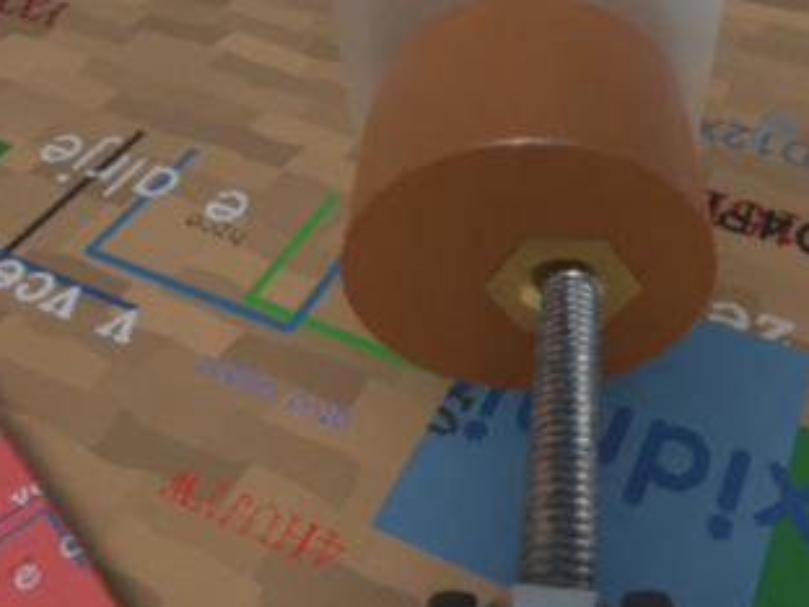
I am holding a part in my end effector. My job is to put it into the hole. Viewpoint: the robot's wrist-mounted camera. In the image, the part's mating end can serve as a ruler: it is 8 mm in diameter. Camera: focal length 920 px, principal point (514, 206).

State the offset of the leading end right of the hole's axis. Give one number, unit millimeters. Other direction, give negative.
1.2
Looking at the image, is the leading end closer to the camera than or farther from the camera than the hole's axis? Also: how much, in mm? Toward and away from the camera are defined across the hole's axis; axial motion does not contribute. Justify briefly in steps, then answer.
Leading end at (571, 290), hole at (562, 288)
Gap along the axis ≈ 10.9 mm
Pushed straight in, it lands at (568, 229)
Its miss has a component of 58.0 px closer to the camera
Scale that way ≈ 4.67 px/mm
Offset = 58.0 / 4.67 = 12.4 mm
Answer: closer, 12.4 mm
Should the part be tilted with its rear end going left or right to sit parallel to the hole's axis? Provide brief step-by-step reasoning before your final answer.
Leading end at (571, 290)
30 mm back along its center line: (559, 494)
If it were straight, that would be at (584, 505)
The difference has a component of 23.6 px left
At about 9.41 px/mm, that's 23.6 / 9.41 = 2.5 mm
Its rear end leans asin(2.5 / 30) = 5° that way, so its leading end points right
Answer: right
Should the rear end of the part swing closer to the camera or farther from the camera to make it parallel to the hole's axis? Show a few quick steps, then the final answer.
If it were straight, the part would be seen about 50° from end-on
It's seen about 46° from end-on
Its rear end leans 50 - 46 = 4° closer to the camera, so its leading end points farther from the camera
Answer: farther
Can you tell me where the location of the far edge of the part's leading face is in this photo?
(572, 310)
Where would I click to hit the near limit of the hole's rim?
(561, 267)
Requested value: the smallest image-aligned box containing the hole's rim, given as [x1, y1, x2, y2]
[531, 267, 594, 308]
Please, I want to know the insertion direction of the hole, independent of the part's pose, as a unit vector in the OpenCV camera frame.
[0.00, -0.70, 0.71]
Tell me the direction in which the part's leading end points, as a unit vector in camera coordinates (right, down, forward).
[0.09, -0.65, 0.75]
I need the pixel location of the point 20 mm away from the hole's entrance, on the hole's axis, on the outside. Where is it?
(568, 403)
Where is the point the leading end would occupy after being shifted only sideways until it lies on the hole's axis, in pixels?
(565, 348)
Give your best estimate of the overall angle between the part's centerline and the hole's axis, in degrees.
6°
